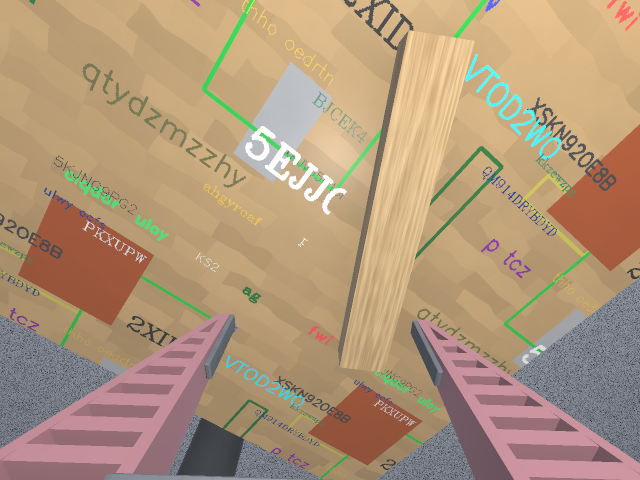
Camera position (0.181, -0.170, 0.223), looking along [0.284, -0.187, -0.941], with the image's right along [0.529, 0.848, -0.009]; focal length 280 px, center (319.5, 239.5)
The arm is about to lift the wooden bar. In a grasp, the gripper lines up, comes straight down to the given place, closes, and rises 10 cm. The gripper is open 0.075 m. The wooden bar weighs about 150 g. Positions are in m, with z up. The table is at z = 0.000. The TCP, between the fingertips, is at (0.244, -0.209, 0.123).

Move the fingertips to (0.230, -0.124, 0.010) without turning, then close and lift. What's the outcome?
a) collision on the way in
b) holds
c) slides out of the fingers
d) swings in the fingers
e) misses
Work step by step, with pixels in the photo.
Open fingertips: (360, 161) and (462, 165)
Their height above the table: 0.010 m
Way in: clear.
The fingers overlap it by 0.014 m from their tips.
Width at the pads: 0.041 m
Once gripped, the pads press on it about 5° from head-on.
Weight: about 150 g
Center of mass: (389, 232), 0.053 m horizontally from the middle of where it's gripped
The pads can hold that.
Answer: b
